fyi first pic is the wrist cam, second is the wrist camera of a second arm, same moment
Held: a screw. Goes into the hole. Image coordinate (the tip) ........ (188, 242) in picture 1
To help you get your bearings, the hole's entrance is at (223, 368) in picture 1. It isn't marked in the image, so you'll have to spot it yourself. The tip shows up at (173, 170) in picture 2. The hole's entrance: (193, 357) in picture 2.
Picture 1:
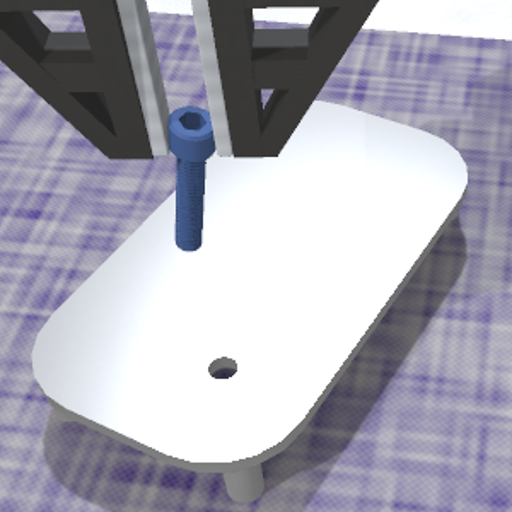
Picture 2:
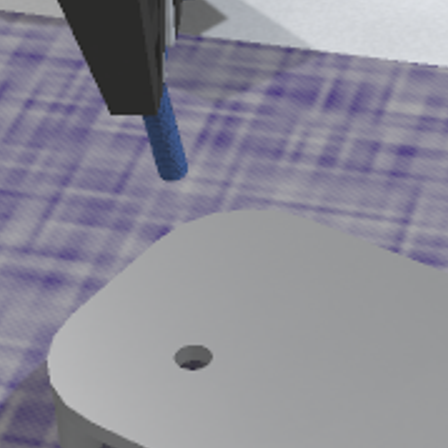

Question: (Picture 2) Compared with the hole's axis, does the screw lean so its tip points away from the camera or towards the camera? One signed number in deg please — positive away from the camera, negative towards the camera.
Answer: 10
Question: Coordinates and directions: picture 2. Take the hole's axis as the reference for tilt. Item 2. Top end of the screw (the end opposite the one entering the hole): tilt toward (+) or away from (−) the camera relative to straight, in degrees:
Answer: 10°
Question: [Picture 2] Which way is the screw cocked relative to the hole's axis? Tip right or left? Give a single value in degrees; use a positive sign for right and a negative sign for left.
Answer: 8
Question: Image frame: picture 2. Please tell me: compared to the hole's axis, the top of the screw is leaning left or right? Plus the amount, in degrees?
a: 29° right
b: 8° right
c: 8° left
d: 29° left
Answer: c
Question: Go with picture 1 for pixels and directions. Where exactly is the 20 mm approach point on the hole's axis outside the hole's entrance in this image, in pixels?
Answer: (199, 254)
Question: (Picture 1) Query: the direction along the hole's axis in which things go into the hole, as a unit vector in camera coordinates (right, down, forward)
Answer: [0.00, 0.58, 0.81]
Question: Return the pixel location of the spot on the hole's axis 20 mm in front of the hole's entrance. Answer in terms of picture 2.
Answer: (183, 199)
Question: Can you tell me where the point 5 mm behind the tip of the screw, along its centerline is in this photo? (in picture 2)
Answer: (163, 133)
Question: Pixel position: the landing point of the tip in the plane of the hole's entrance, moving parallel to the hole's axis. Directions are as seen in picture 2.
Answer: (184, 352)
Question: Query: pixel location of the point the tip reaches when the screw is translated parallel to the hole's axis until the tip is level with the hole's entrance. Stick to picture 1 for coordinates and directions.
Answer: (217, 373)
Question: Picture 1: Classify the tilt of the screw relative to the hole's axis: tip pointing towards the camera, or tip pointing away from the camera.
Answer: Away
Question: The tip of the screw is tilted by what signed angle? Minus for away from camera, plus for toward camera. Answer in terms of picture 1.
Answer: -9°
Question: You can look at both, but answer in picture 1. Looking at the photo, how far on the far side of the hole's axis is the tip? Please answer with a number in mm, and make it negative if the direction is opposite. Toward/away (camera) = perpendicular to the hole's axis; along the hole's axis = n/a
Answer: -1
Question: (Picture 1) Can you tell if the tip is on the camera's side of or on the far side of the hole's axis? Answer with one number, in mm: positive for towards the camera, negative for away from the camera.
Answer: 1
